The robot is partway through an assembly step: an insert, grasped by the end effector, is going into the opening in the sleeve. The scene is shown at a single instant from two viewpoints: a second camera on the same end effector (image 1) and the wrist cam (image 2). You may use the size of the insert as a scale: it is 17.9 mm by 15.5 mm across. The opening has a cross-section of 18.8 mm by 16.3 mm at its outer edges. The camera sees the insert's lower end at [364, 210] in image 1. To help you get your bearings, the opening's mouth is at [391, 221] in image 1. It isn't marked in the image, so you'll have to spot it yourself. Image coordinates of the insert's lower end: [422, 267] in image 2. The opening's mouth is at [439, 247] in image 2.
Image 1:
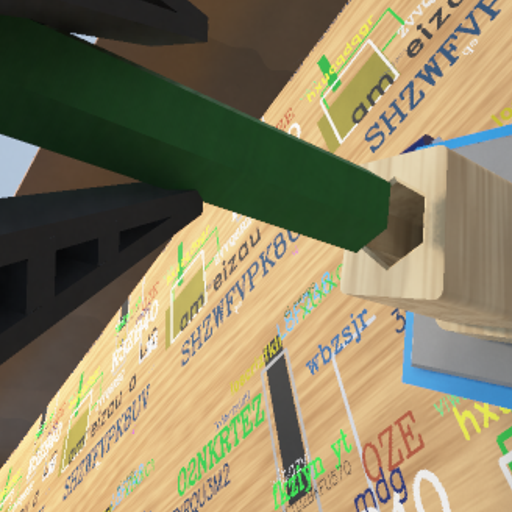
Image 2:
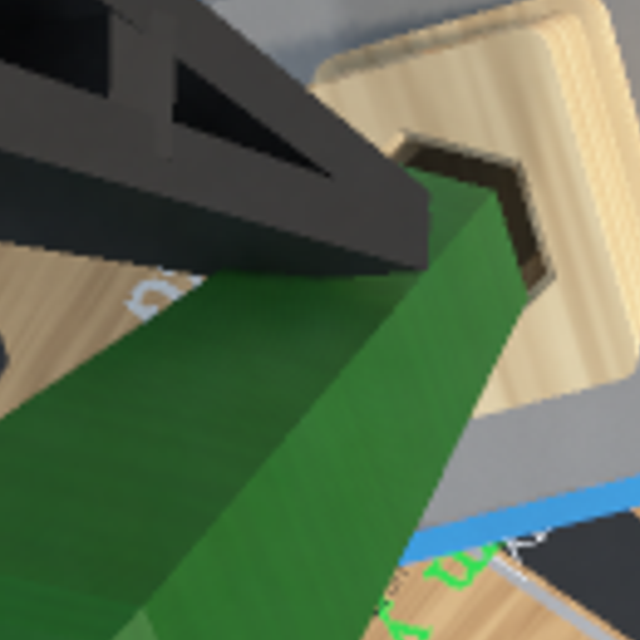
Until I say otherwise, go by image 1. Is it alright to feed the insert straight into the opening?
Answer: Yes. It's lined up and straight, so guide it straight in.
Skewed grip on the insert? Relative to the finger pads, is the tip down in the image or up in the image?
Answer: down
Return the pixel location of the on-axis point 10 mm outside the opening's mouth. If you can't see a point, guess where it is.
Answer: [357, 208]
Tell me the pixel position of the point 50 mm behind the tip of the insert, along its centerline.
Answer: [135, 119]
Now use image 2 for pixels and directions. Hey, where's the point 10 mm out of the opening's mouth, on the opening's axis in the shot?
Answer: [419, 271]
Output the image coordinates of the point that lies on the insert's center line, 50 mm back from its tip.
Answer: [239, 477]
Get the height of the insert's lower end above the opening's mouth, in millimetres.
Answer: 8.1 mm
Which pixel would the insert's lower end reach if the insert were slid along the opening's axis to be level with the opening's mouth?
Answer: [438, 248]
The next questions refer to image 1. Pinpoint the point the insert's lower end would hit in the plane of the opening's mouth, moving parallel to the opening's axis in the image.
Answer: [391, 221]
